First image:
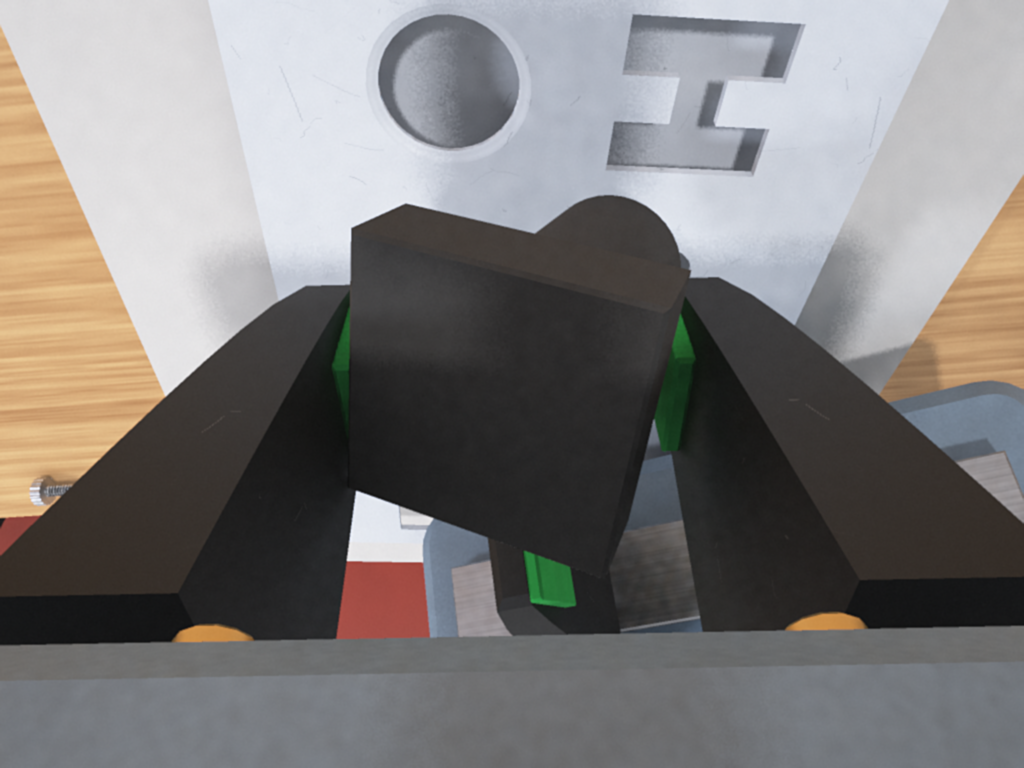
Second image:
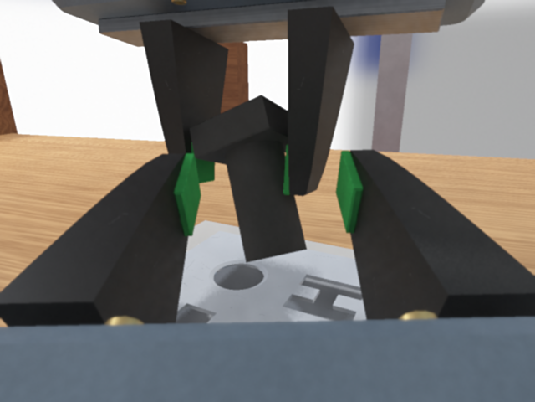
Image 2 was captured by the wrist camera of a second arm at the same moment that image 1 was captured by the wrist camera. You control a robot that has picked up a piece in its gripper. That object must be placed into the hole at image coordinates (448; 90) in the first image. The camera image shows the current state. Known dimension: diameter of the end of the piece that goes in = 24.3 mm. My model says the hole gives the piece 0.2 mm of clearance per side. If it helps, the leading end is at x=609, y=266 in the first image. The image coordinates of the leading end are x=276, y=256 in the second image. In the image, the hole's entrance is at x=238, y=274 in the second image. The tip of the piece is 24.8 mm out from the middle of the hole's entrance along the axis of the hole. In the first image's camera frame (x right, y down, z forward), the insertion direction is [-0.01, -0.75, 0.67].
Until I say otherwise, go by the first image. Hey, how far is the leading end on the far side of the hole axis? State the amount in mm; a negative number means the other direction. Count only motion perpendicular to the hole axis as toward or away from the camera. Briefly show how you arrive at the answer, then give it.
The first image: leading end at x=609, y=266, hole at x=448, y=90
The second image: leading end at x=276, y=256, hole at x=238, y=274
Let g be the gap along the axis, d the offset away from the first image's camera, and s the offset to the right in the first image
s ≈ 26.3 mm
In the first image it looks 24.5 mm out along the axis: 0.45 g + 0.87 d - 0.19 s = 24.5
In the second image it looks 6.1 mm out along the axis: 0.86 g - 0.46 d - 0.21 s = 6.1
Solving: g = 24.8 mm, d = 21.1 mm
Answer: +21.1
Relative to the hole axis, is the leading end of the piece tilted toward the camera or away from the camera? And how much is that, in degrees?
Away, 23 degrees
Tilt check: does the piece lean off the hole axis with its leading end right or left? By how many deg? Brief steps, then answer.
Leading end at x=609, y=266
50 mm back along its center line: x=503, y=390
If it were straight, that would be at x=649, y=517
The difference has a component of 143.2 px left
At about 8.25 px/mm, that's 143.2 / 8.25 = 17.4 mm
Its rear end leans asin(17.4 / 50) = 20° that way, so its leading end points right
Answer: Right, 20 degrees
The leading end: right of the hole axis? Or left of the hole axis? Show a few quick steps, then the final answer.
Leading end at x=609, y=266, hole at x=448, y=90
Gap along the axis ≈ 24.8 mm
Pushed straight in, it lands at x=596, y=184
Its miss has a component of 142.6 px right
Scale that way ≈ 5.42 px/mm
Offset = 142.6 / 5.42 = 26.3 mm
Answer: Right
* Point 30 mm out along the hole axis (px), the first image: x=440, y=187
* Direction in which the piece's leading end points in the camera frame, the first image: [0.36, -0.42, 0.83]
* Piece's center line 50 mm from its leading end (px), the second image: x=250, y=136
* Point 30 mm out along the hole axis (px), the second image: x=236, y=217
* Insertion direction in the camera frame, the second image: [0.01, 0.95, 0.32]
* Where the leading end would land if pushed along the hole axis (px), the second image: x=276, y=309
